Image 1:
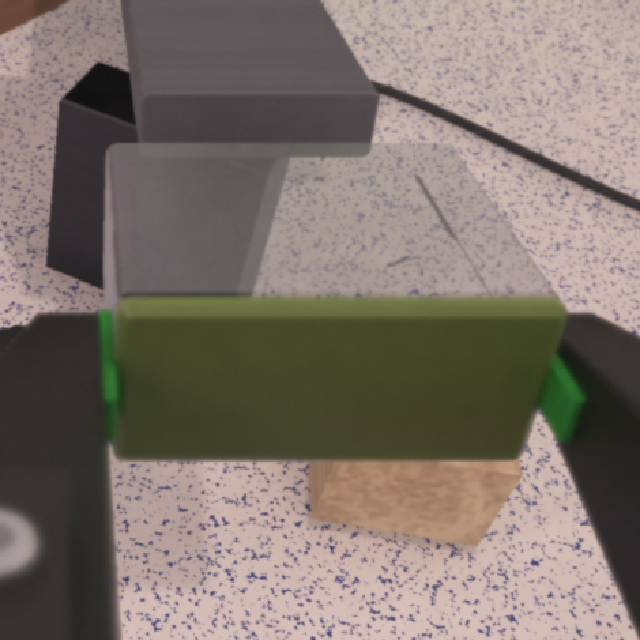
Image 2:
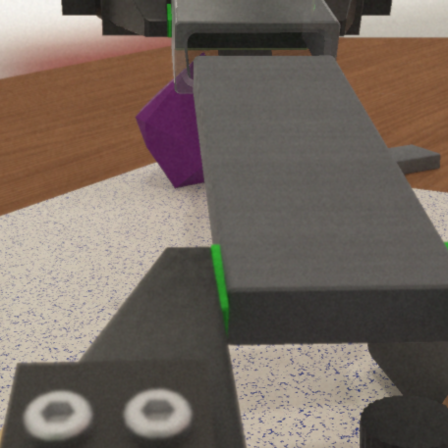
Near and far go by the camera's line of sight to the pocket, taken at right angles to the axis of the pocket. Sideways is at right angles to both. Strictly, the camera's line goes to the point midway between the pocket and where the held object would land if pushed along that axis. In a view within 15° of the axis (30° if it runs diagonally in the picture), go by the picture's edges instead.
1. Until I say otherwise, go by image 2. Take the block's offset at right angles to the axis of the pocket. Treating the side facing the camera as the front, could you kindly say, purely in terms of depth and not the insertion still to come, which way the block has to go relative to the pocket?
Toward the back
